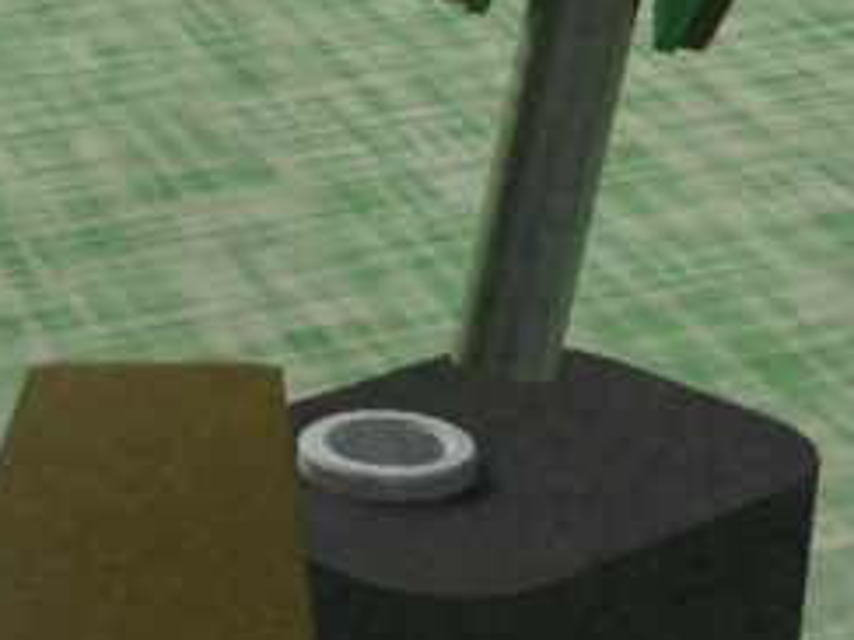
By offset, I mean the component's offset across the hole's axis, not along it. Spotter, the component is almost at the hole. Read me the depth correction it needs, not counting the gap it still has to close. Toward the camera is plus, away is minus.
-5 mm

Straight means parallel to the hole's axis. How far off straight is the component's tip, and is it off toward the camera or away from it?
11°, toward the camera

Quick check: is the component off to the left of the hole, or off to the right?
It's off to the right.

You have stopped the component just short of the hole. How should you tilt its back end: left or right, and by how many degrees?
Left, 8°

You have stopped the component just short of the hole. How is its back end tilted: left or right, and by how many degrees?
Right, 8°
